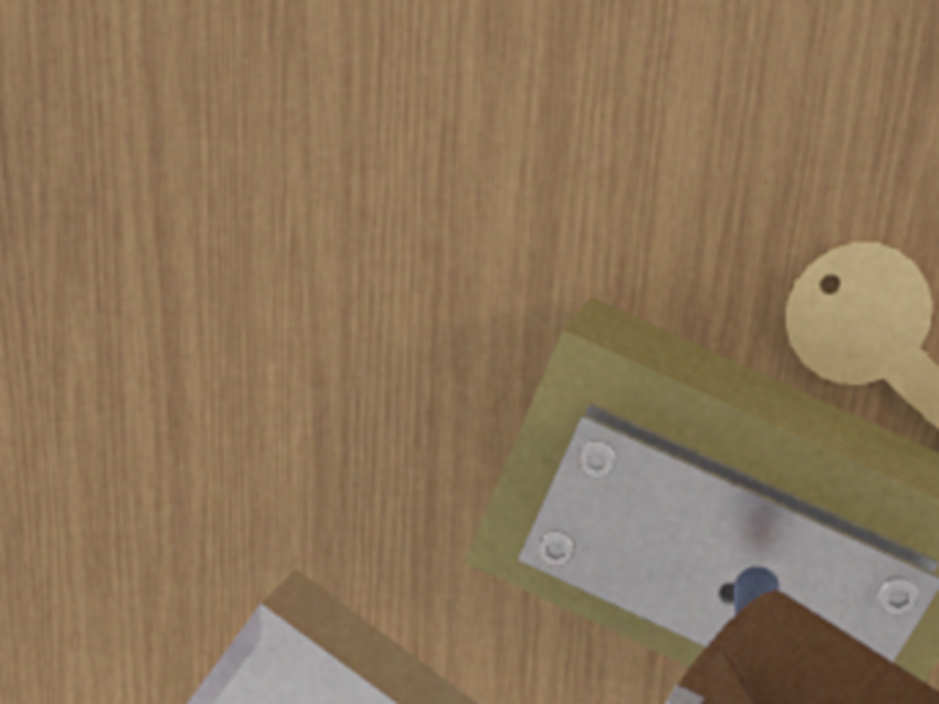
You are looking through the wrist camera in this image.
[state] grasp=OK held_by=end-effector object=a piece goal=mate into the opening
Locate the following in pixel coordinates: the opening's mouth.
(730, 593)

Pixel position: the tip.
(755, 575)

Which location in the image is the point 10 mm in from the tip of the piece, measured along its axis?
(756, 589)

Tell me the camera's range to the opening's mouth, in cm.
24.1 cm

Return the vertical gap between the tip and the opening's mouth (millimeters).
8 mm

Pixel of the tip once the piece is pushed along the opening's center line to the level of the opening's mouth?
(757, 559)

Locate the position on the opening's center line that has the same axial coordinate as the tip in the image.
(728, 610)

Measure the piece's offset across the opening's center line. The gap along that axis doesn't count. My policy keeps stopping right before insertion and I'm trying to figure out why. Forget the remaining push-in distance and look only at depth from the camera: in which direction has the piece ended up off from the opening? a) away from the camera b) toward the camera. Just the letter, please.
b

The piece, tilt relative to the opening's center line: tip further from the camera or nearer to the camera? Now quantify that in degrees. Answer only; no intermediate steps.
further, 7 degrees
